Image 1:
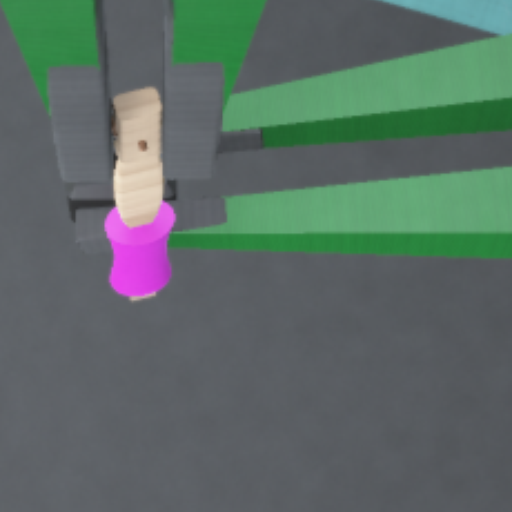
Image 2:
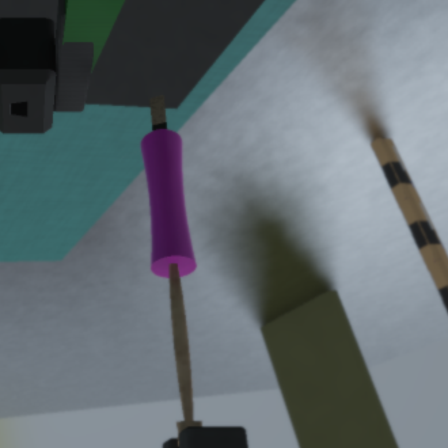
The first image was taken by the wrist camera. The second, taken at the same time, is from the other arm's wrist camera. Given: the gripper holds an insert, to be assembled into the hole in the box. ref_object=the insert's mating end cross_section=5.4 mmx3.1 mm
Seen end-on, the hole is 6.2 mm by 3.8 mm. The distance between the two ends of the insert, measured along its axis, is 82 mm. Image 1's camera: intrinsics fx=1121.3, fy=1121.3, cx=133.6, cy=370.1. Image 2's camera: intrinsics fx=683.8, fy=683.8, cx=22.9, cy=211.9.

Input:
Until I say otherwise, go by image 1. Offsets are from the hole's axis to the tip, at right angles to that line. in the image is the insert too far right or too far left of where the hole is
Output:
too far right
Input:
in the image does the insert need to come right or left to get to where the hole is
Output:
left
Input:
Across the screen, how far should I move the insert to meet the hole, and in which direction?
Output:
2.9 mm to the left
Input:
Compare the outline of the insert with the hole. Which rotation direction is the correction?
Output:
Clockwise
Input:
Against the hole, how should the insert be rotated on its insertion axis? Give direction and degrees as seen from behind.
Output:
Clockwise 13°
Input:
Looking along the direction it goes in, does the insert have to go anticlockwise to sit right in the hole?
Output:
No
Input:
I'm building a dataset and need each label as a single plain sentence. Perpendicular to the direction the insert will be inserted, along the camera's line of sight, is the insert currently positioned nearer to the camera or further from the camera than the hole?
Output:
It is positioned nearer to the camera.
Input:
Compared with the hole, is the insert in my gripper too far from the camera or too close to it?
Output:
It's too close to the camera.
